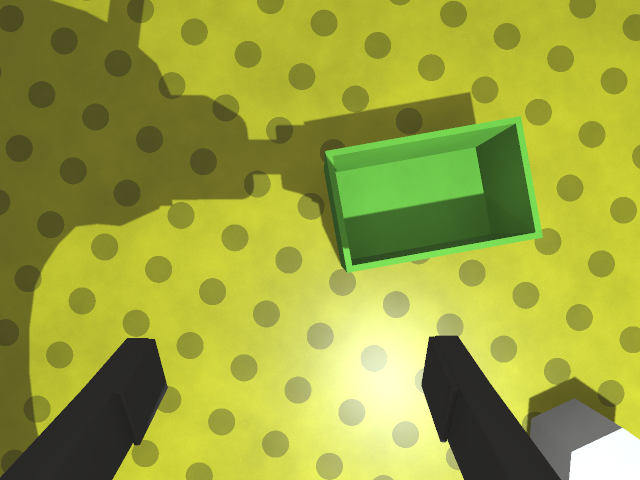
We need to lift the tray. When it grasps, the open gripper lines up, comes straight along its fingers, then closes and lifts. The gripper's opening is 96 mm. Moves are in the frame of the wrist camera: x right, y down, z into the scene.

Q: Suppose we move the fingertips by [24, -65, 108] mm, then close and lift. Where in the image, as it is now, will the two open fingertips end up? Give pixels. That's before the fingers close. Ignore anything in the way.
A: [270, 210] and [411, 209]

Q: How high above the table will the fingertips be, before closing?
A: 43 mm

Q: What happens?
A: It's held firmly, and lifts cleanly.

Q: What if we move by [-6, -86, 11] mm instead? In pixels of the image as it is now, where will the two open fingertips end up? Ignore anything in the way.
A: [158, 136] and [400, 135]

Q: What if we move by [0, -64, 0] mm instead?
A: [162, 189] and [424, 187]

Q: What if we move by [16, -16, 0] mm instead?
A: [205, 319] and [467, 317]

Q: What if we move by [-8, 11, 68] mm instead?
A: [203, 339] and [373, 337]

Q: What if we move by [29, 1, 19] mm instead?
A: [253, 349] and [480, 347]

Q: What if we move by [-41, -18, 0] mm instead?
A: [50, 314] and [312, 312]

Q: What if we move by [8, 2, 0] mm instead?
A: [182, 369] and [445, 366]
